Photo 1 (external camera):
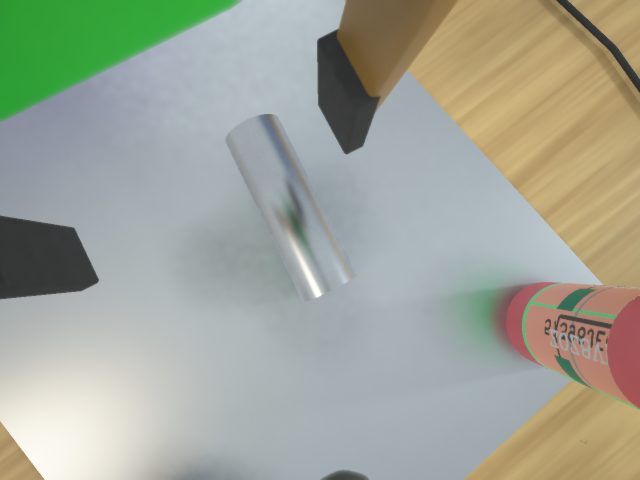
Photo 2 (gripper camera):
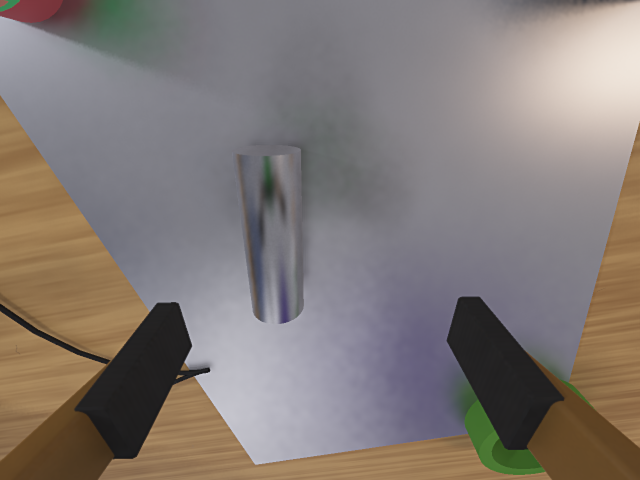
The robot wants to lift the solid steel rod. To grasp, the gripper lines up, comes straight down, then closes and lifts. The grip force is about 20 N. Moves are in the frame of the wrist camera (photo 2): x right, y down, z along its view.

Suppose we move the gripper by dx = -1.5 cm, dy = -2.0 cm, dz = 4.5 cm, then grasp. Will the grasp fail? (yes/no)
no
